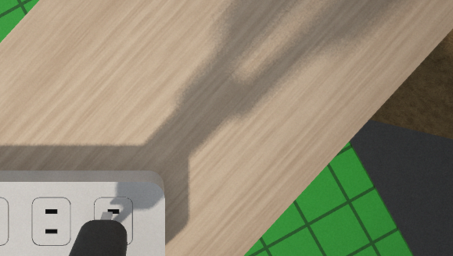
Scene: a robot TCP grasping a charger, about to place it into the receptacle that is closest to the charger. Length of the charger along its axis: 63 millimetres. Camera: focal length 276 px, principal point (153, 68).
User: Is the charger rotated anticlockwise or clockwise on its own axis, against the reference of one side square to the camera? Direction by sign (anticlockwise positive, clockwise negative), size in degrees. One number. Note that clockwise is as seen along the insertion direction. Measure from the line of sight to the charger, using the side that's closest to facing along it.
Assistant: 16

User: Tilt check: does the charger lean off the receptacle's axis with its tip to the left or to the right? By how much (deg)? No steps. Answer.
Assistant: left, 1 degree
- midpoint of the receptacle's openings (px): (113, 221)
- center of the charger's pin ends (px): (107, 222)
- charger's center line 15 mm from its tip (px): (103, 238)
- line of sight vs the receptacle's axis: 30 degrees
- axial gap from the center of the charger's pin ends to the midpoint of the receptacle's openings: 0.004 m
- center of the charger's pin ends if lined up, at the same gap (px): (112, 224)
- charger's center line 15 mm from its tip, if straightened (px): (103, 237)
